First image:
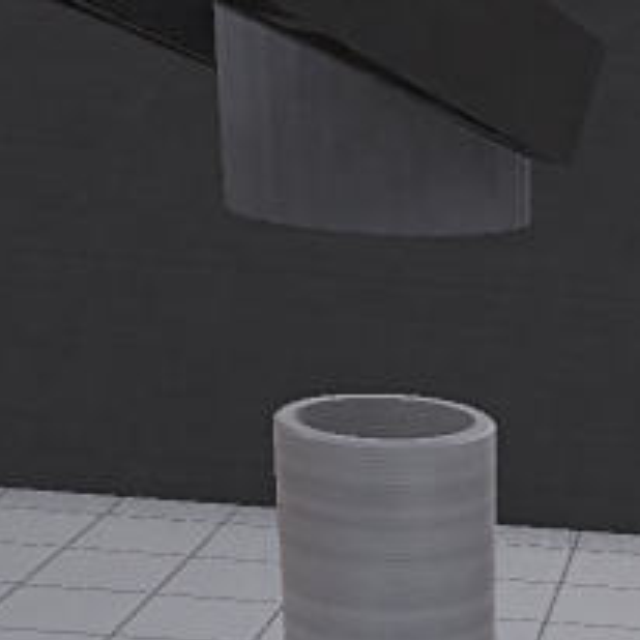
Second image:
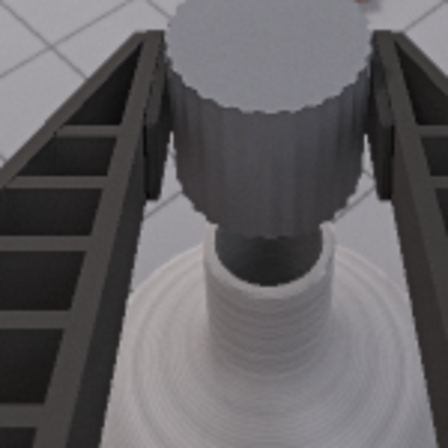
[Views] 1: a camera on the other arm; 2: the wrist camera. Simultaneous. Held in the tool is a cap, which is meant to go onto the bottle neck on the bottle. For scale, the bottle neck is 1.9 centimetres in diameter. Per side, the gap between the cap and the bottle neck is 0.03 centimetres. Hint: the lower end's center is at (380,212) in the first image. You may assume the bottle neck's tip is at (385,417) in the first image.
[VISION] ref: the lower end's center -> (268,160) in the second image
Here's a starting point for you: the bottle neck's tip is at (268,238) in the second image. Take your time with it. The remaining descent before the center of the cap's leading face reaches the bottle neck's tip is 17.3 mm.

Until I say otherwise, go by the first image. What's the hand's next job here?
It's lined up and straight, so push it straight on.
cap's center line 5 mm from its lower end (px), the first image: (378,148)
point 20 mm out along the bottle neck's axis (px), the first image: (379,177)
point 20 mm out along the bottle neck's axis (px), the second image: (268,146)
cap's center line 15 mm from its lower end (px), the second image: (268,82)
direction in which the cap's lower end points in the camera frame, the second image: [0.00, 0.77, 0.64]
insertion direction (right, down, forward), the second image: [0.00, 0.77, 0.64]
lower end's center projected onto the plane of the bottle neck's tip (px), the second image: (268,239)
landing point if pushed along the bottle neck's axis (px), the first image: (385,417)
